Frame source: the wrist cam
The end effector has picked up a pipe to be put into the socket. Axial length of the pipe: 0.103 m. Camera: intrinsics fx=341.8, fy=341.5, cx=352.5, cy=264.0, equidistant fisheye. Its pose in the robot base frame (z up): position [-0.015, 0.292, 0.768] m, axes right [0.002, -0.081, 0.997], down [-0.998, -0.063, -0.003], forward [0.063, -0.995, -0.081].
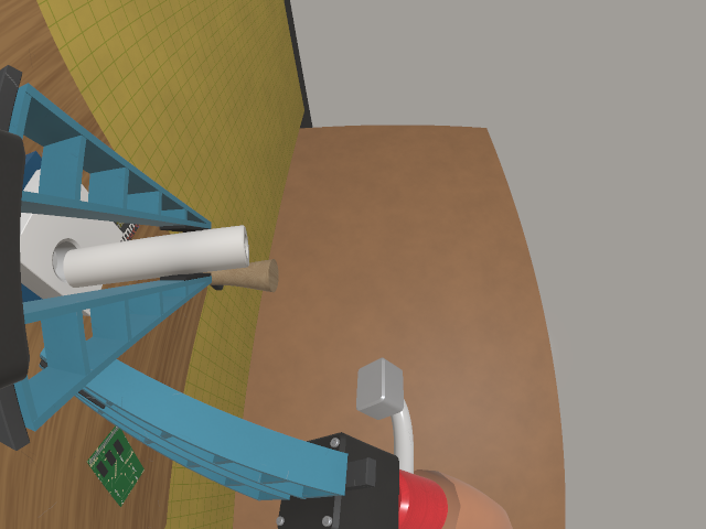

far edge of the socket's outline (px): [81, 260]
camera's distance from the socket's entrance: 21.6 cm
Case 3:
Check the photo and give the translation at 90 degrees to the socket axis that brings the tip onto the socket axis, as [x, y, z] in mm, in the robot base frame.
[4.6, -0.1, 0.0]
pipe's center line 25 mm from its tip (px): [108, 263]
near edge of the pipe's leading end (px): [63, 268]
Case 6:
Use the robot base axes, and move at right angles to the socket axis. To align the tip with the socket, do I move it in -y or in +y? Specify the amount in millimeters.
0 mm
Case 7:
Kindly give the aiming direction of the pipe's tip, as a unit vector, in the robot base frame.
[-0.13, 0.26, -0.96]
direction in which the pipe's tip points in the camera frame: [-0.97, 0.11, -0.19]
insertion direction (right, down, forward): [-1.00, 0.00, 0.08]
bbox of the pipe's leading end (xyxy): [63, 249, 83, 287]
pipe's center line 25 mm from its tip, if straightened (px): [101, 269]
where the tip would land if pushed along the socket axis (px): [67, 268]
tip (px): [73, 268]
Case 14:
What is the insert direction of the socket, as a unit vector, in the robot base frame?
[0.00, 0.00, -1.00]
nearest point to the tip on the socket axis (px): [74, 260]
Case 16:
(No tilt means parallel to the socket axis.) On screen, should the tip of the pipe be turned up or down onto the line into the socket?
up
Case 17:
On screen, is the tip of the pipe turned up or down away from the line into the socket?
down
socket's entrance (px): [68, 260]
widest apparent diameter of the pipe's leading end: 38 px
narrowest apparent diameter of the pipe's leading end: 20 px
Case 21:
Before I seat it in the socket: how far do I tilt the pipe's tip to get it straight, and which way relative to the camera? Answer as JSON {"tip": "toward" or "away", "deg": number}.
{"tip": "away", "deg": 16}
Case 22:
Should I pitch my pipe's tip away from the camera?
Yes.
